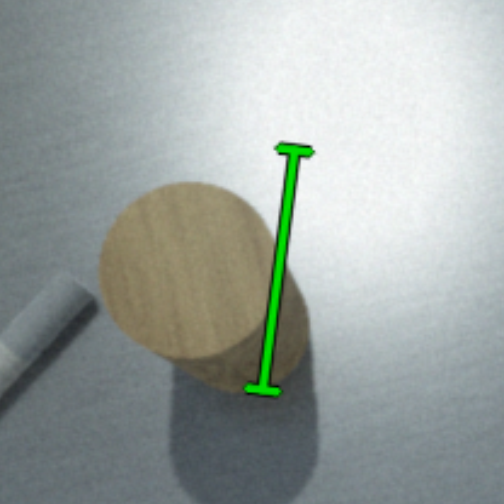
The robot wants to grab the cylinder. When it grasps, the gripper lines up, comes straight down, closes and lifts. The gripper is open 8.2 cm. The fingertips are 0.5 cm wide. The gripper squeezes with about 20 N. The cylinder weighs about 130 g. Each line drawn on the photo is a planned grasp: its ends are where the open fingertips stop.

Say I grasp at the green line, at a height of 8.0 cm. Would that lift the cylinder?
No
